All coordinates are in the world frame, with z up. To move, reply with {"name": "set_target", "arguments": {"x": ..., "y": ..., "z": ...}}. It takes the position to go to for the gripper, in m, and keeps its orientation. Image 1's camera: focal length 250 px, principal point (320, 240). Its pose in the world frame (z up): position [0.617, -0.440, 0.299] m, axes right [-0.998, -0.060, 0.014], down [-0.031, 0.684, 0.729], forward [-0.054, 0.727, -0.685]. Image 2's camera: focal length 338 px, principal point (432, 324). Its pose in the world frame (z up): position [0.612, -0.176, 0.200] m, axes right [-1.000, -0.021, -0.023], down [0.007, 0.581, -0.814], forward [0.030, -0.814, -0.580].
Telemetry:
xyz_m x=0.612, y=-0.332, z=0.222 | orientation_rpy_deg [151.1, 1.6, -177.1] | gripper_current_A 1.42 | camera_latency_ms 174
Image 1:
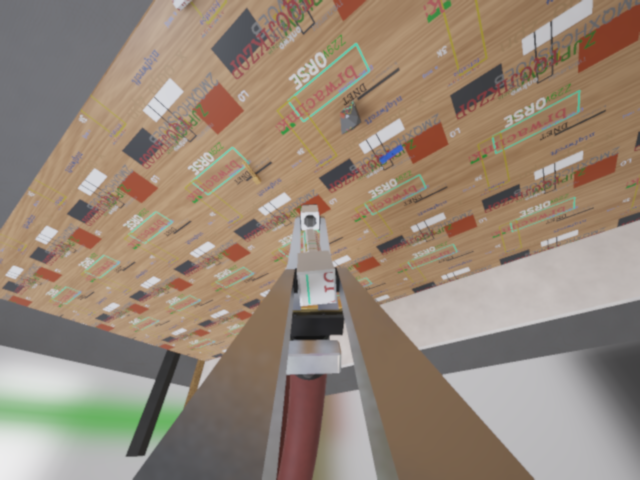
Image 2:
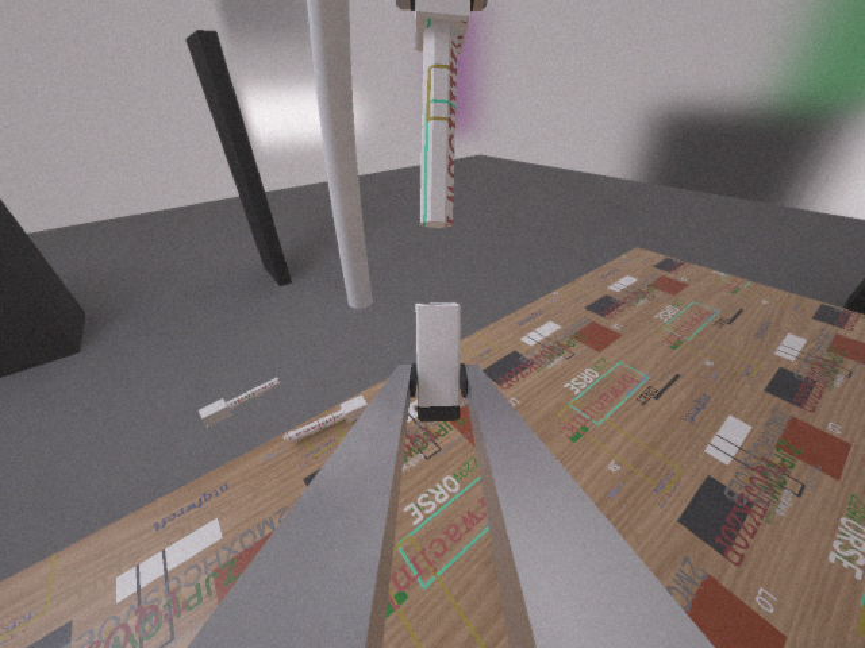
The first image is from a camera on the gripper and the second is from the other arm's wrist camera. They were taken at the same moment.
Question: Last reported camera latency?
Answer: 174 ms
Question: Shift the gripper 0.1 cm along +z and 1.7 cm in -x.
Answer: {"name": "set_target", "arguments": {"x": 0.595, "y": -0.332, "z": 0.223}}
